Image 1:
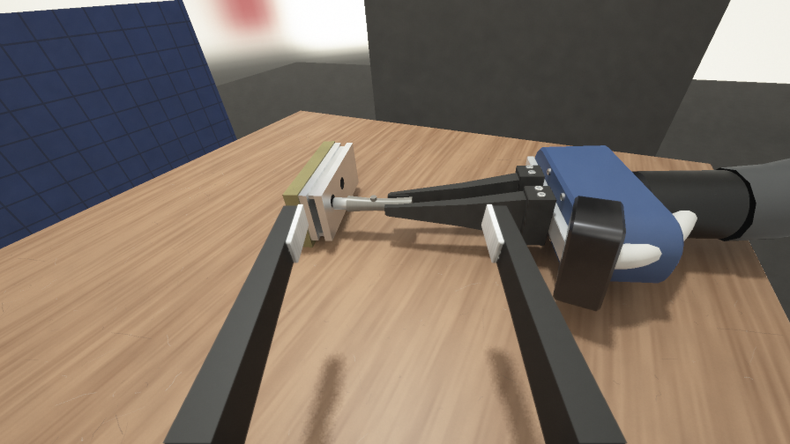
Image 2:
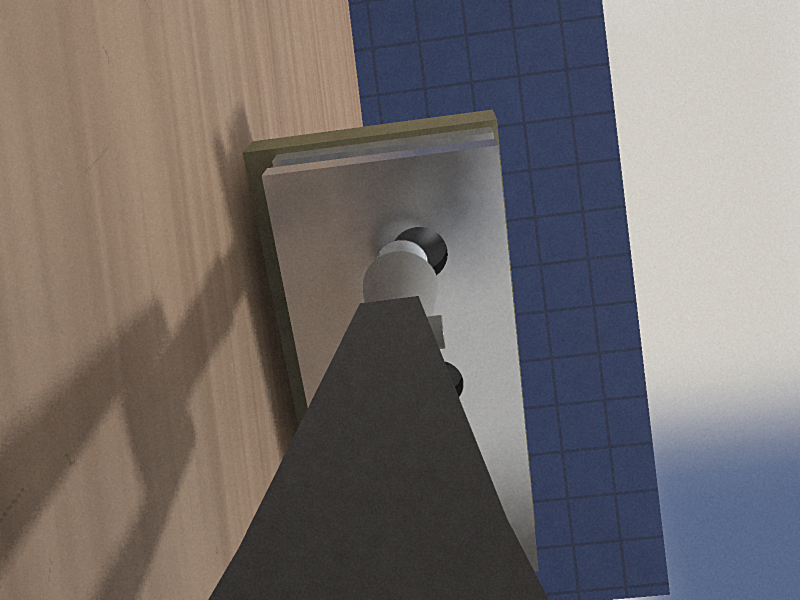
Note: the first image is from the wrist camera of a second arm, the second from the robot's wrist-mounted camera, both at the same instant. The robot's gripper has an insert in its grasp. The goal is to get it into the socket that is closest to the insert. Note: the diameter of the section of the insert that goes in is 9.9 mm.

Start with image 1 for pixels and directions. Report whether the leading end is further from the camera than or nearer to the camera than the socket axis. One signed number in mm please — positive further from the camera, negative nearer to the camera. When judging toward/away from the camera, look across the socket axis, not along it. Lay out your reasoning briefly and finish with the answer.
Image 1: leading end at (334, 203), socket at (333, 201)
Image 2: leading end at (402, 264), socket at (419, 254)
Let g be the gap along the axis, d the offset away from image 1's camera, and s the offset downward in image 1
s ≈ 2.0 mm
In image 1 it looks 1.2 mm out along the axis: 0.94 g + 0.34 d = 1.2
In image 2 it looks 2.0 mm out along the axis: 0.32 g + 0.85 d - 0.42 s = 2.0
Solving: g = 0.1 mm, d = 3.3 mm
Final answer: 3.3
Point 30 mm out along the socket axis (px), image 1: (369, 201)
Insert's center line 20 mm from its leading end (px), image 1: (358, 204)
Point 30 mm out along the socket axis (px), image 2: (418, 317)
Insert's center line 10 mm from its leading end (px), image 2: (400, 283)
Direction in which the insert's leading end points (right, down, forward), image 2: [0.03, -0.37, 0.93]
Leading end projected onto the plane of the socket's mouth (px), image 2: (402, 264)
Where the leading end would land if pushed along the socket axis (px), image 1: (334, 203)
